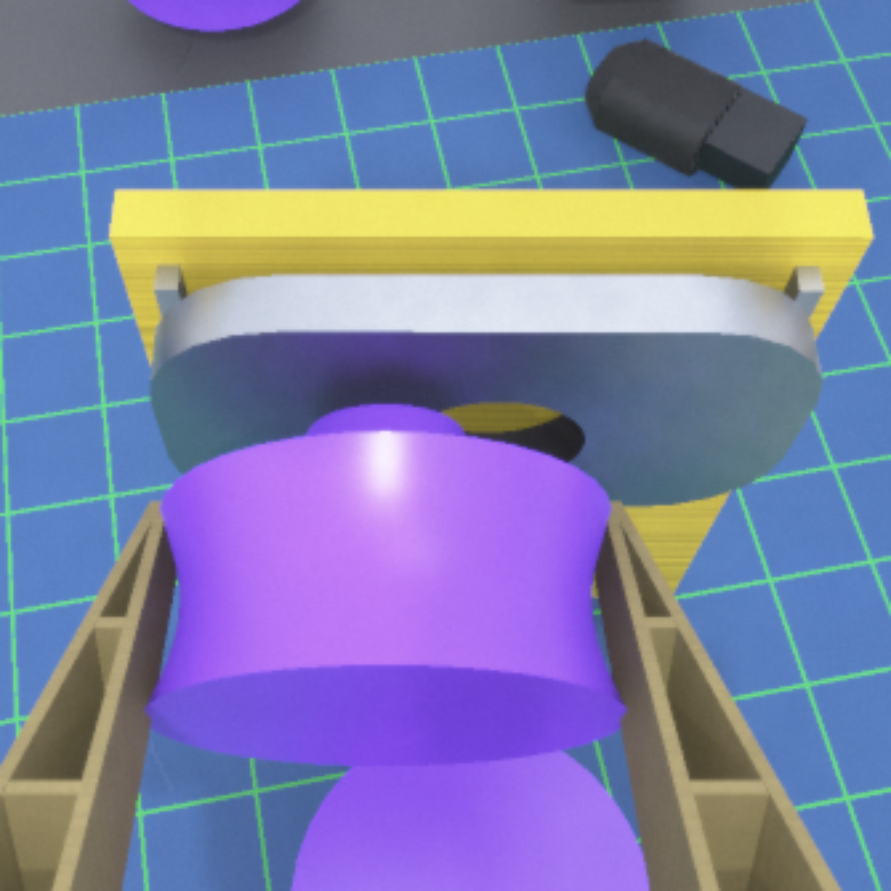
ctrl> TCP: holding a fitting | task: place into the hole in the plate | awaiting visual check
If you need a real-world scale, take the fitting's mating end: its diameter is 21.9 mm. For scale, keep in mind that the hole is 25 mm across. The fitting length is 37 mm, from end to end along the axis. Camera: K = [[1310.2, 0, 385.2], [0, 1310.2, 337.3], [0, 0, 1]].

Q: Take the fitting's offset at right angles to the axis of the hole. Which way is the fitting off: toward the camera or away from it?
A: Toward the camera, 8.2 mm.
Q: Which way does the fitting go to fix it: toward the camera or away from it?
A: Away from the camera, 8.2 mm.
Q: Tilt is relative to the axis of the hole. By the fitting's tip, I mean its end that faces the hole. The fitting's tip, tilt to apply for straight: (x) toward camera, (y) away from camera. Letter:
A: y
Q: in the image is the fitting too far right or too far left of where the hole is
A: too far left
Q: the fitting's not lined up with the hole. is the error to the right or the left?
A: to the left
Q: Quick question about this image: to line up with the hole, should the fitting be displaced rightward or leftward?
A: It should be displaced rightward.
